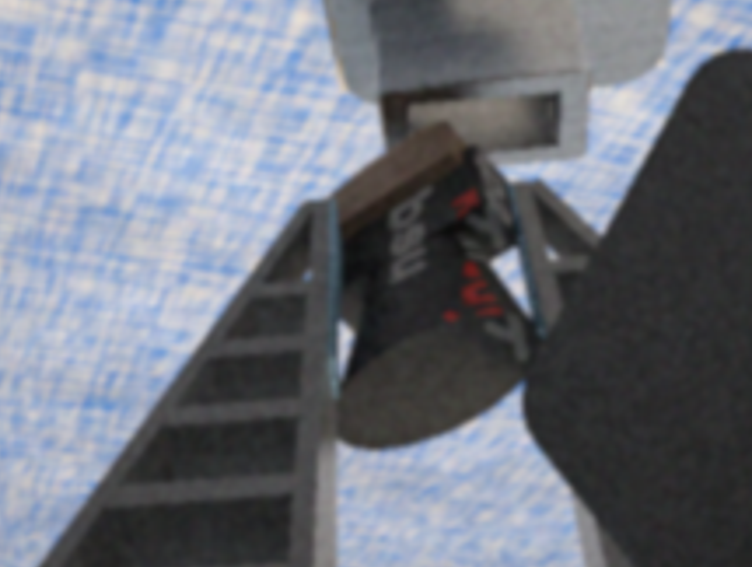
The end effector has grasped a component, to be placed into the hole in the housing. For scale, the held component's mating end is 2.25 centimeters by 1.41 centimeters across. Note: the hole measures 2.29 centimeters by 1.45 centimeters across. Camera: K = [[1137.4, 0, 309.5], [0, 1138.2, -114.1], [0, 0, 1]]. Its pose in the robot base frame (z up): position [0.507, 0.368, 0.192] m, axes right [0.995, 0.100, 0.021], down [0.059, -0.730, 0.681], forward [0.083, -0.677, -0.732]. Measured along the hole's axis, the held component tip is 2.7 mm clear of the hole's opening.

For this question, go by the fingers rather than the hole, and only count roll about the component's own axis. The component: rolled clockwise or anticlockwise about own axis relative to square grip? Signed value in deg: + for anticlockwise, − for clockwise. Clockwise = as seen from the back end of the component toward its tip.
32
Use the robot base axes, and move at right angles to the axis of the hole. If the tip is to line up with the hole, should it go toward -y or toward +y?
+y
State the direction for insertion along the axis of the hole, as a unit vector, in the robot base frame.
[0.00, 0.00, -1.00]
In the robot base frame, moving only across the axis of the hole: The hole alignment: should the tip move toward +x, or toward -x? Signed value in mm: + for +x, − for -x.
10.9
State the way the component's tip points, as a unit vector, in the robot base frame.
[0.07, -0.34, -0.94]
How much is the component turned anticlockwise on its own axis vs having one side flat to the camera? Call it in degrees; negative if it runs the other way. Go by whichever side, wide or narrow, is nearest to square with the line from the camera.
32
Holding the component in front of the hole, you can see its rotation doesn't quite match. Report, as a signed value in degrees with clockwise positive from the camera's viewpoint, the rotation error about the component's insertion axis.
-31 degrees
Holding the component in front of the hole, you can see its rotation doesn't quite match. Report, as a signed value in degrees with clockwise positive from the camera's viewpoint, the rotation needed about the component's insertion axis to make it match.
+31 degrees
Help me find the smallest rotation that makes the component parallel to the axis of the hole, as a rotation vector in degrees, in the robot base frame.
[20, 4, 0]
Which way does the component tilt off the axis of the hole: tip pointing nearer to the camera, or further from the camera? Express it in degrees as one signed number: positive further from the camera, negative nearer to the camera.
20
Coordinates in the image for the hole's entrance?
(484, 127)
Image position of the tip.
(409, 162)
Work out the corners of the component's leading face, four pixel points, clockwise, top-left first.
(362, 166), (426, 124), (456, 157), (392, 198)
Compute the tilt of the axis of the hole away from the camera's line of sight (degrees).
56 degrees
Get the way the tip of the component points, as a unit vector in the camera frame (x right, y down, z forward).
[0.01, -0.39, 0.92]
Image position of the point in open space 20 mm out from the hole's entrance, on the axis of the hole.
(504, 246)
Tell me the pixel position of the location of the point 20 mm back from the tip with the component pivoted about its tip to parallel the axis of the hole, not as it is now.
(421, 283)
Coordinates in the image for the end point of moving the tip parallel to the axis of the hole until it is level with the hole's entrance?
(407, 147)
